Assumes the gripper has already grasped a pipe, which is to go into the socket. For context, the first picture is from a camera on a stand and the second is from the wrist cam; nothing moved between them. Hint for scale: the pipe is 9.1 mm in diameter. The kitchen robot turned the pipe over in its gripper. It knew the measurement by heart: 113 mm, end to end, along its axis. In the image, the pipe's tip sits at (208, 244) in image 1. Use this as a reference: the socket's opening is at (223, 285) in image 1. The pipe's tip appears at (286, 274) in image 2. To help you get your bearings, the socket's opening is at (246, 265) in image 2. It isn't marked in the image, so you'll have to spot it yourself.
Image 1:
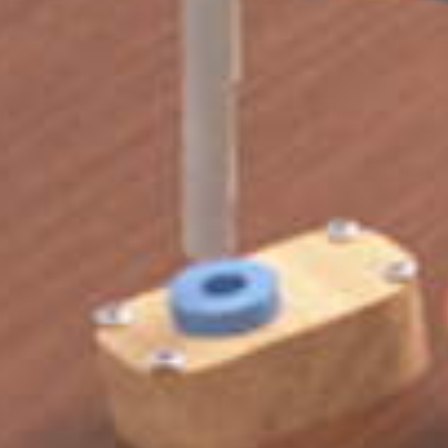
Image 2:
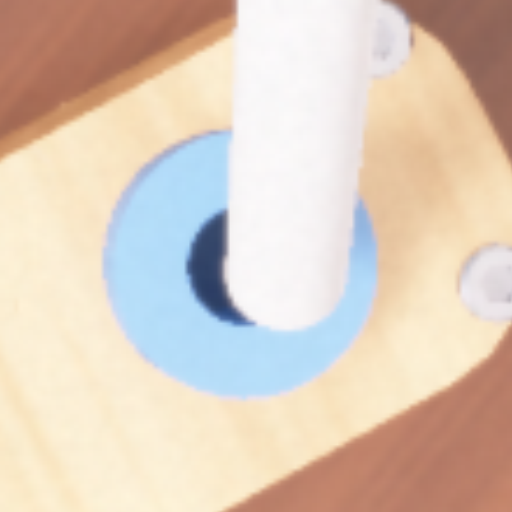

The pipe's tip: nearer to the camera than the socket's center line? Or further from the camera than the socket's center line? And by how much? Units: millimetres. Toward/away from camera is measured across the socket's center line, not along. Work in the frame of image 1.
0 mm
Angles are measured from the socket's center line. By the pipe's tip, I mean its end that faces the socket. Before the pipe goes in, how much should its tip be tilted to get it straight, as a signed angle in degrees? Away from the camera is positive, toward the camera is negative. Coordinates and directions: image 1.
-28°
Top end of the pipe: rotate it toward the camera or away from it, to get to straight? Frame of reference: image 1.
Away
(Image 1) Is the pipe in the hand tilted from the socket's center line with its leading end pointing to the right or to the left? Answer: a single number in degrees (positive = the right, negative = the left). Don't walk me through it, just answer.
-6
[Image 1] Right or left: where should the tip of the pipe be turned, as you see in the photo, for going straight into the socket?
right
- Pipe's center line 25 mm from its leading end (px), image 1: (209, 163)
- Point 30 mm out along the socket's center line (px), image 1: (198, 141)
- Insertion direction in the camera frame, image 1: [0.08, 0.87, 0.49]
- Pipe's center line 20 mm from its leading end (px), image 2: (295, 159)
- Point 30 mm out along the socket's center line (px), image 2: (325, 288)
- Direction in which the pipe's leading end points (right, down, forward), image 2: [-0.01, 0.35, 0.94]
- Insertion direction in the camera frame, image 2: [-0.17, -0.11, 0.98]
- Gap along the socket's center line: 9 mm
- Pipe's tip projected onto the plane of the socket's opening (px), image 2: (264, 267)
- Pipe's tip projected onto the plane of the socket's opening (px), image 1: (215, 285)
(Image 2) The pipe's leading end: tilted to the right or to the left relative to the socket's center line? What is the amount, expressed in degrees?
8 degrees right
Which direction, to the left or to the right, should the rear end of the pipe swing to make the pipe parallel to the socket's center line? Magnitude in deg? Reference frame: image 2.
8 degrees right
